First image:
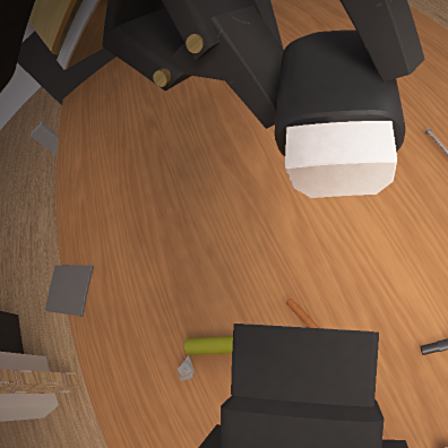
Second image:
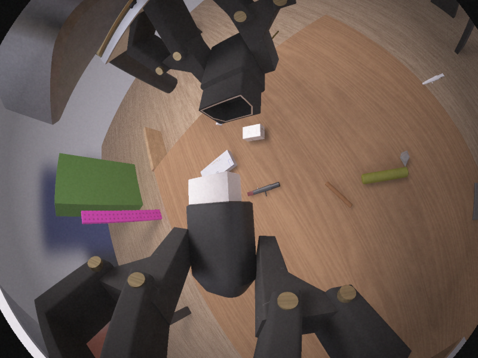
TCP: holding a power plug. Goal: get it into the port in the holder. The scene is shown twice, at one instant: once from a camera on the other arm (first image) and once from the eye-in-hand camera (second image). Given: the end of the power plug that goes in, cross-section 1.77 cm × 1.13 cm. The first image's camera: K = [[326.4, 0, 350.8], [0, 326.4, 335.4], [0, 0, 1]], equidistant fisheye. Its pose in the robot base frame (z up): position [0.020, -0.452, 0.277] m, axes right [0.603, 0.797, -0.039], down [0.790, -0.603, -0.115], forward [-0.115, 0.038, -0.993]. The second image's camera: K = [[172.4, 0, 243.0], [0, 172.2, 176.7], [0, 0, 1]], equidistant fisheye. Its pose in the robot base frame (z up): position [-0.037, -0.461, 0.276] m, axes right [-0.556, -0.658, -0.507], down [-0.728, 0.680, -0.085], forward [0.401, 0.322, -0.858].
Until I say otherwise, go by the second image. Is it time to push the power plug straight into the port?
Not yet. Swing the power plug's rear end 8° left, pivoting on its tip. Move the power plug 1.7 mm right and 3.0 mm closer to the camera. Then slide it straight in.
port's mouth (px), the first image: [309, 328]
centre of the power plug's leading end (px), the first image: [342, 181]
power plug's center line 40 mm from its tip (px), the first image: [336, 48]
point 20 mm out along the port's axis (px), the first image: [319, 207]
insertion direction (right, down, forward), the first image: [-0.06, 1.00, 0.00]
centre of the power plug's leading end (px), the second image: [216, 177]
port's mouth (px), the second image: [229, 110]
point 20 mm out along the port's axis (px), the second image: [223, 160]
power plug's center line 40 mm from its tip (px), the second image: [224, 286]
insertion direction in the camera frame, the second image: [0.07, -0.98, 0.19]
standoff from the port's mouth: 25.6 mm
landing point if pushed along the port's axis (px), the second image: [224, 114]
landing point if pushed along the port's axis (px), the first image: [331, 330]
